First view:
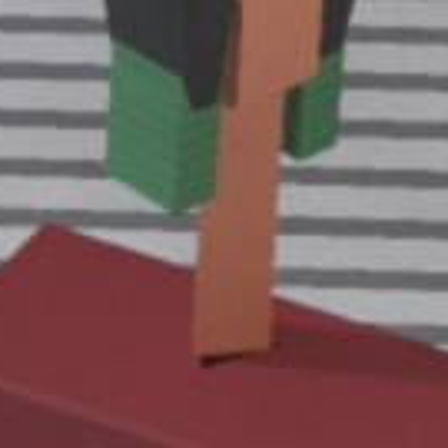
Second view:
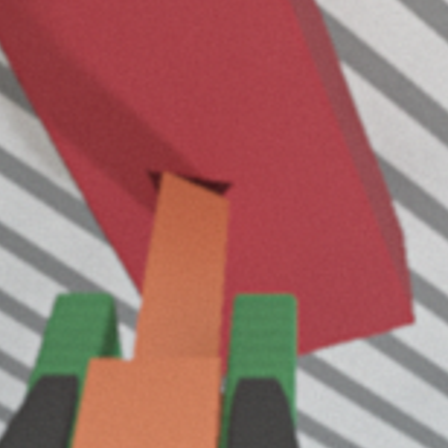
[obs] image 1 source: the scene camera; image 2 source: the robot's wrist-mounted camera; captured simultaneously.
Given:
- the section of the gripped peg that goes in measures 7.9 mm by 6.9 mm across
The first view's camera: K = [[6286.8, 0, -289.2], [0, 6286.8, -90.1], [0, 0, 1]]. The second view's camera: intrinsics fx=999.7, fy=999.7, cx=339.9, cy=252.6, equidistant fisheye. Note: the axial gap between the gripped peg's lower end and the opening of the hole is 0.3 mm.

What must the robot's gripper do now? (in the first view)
Roll the gripped peg 20° anticlockwise, as seen from its tail end. Then push it straight in.
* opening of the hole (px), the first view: [227, 343]
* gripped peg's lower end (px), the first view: [225, 339]
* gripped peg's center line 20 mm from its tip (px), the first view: [233, 170]
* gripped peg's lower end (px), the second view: [187, 201]
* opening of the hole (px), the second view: [187, 198]
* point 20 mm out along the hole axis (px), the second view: [165, 315]
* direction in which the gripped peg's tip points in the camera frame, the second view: [-0.05, -0.59, 0.81]
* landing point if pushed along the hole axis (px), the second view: [187, 200]
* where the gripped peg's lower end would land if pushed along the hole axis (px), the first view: [225, 342]
